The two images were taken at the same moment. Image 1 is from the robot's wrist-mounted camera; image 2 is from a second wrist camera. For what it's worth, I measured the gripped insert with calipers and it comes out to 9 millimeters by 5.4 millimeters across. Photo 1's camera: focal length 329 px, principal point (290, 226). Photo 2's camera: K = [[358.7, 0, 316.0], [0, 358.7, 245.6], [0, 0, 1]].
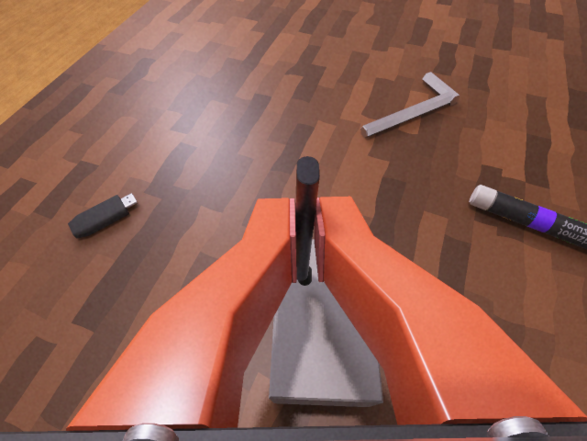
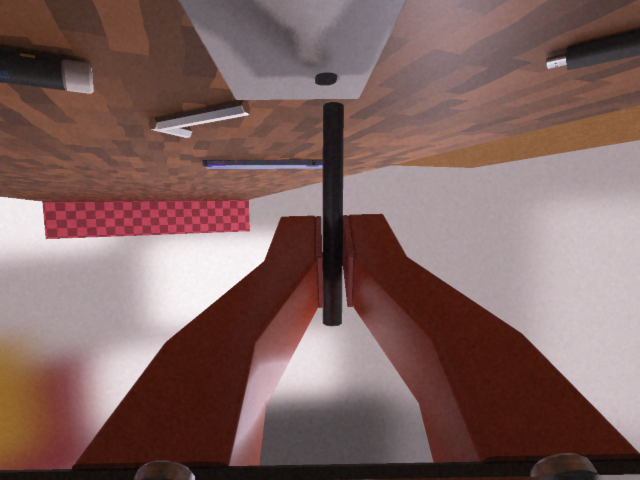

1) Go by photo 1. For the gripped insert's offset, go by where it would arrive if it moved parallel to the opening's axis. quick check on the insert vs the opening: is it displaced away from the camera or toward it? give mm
toward the camera, 1 mm
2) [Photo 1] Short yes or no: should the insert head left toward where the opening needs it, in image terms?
No
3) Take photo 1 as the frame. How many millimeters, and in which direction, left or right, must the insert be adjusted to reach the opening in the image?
2 mm, right
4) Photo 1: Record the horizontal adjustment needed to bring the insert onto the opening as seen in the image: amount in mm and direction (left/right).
2 mm right
